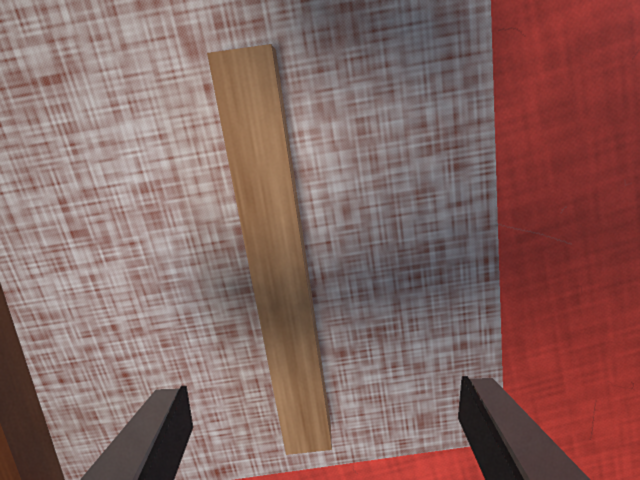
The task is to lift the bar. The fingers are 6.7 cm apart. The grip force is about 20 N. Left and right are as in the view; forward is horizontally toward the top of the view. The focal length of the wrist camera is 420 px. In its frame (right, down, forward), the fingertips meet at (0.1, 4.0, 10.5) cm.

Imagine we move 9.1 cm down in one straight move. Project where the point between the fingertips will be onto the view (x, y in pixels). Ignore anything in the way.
(320, 263)

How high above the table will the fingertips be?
-2.1 cm

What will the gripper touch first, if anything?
The table
